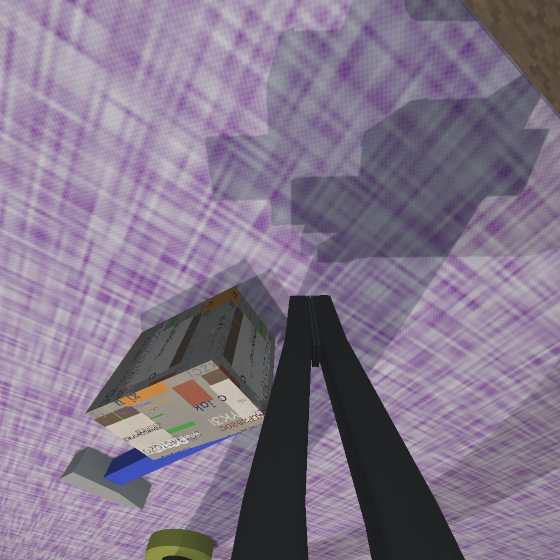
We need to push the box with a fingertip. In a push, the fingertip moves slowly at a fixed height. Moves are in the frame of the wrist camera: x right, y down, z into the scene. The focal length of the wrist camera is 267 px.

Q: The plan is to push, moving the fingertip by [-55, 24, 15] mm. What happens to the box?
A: It slides, and turns counterclockwise by about 20° (seen from above).

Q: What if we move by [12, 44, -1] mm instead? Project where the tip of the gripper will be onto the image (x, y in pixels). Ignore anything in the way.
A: [336, 403]

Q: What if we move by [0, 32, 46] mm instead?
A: [301, 350]

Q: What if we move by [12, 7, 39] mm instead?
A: [321, 310]

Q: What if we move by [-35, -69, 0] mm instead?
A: [234, 155]

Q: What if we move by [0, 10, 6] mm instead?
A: [308, 325]

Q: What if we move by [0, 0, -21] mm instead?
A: [315, 310]

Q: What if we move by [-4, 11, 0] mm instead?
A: [300, 328]

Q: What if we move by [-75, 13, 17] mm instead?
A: [161, 328]
